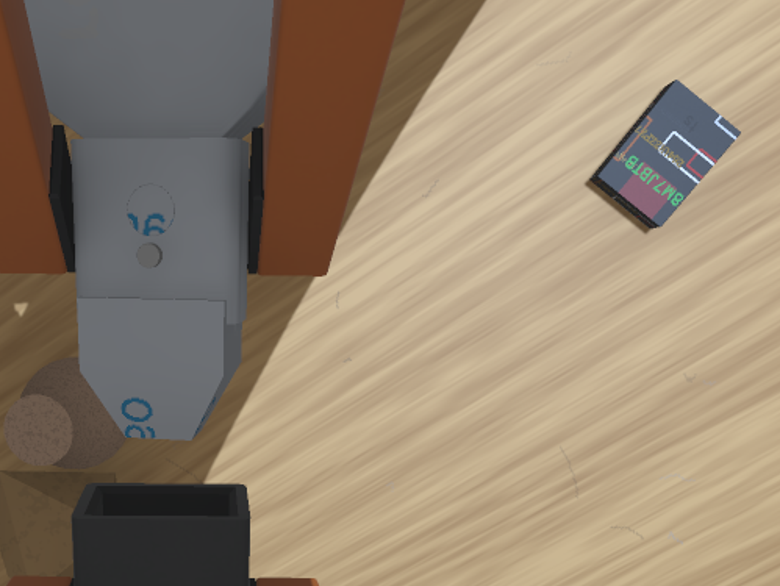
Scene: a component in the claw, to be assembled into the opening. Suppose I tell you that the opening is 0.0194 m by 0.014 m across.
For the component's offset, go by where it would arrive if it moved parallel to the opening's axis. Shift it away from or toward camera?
Away
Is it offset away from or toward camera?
Toward
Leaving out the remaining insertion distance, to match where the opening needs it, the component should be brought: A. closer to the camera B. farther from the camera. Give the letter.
B
